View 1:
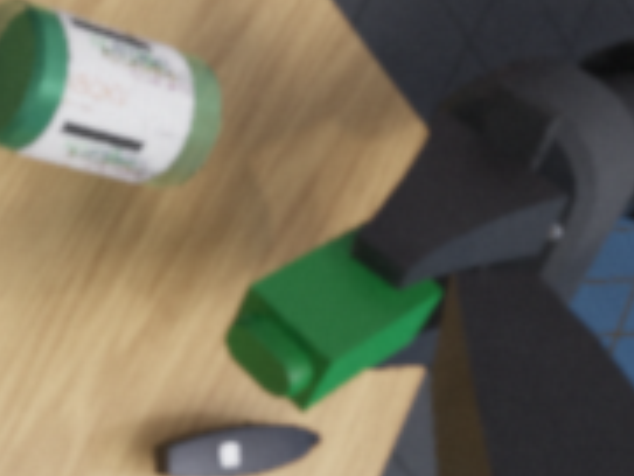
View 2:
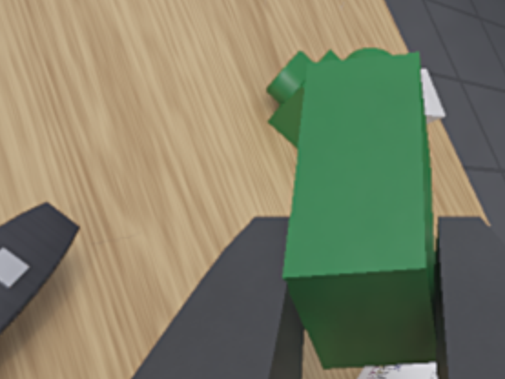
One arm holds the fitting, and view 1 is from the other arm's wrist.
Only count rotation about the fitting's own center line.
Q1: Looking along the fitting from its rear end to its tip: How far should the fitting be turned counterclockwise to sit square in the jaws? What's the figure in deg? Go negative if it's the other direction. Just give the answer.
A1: -6
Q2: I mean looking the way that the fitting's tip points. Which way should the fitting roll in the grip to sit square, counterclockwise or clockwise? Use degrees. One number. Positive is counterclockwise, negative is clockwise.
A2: -6
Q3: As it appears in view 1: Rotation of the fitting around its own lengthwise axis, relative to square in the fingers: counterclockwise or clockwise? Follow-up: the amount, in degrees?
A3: clockwise, 6 degrees
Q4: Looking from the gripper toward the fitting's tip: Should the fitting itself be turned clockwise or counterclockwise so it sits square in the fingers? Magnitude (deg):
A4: clockwise, 6 degrees
